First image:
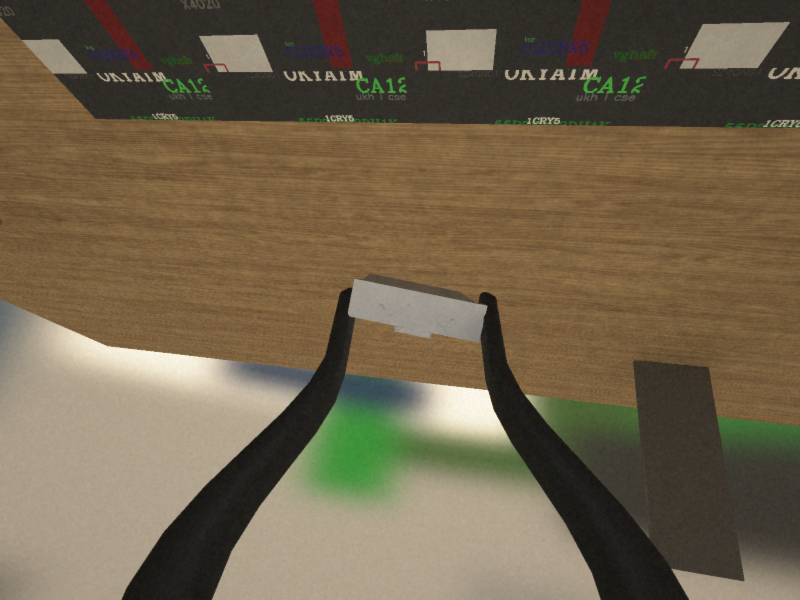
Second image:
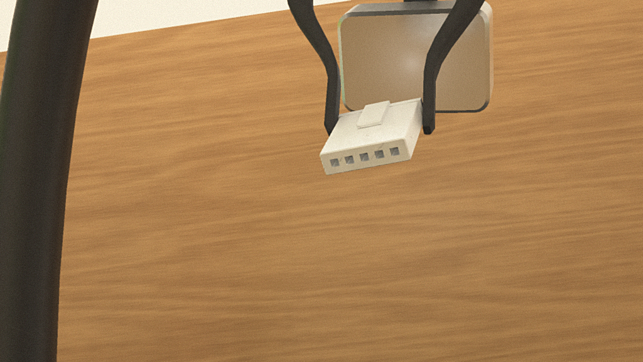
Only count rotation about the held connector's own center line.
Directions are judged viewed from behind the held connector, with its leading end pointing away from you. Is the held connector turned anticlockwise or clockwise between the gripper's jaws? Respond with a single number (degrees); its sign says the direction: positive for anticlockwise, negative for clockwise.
-10

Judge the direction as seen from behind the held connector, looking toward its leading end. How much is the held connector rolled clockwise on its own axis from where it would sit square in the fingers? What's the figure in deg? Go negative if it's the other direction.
+10

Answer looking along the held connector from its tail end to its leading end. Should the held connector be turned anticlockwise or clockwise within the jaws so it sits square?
anticlockwise
